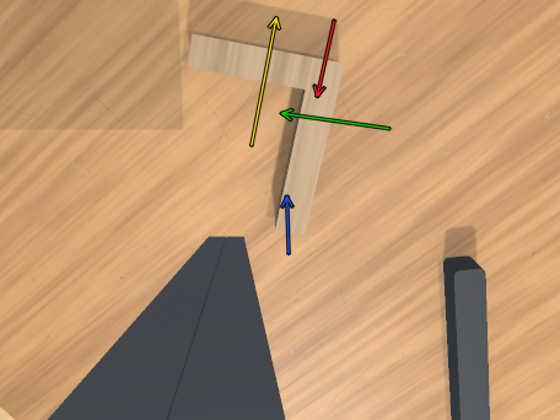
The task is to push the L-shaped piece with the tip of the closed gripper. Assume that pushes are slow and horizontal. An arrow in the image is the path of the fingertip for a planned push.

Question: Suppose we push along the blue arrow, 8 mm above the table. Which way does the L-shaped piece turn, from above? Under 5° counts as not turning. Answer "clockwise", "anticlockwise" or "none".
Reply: none
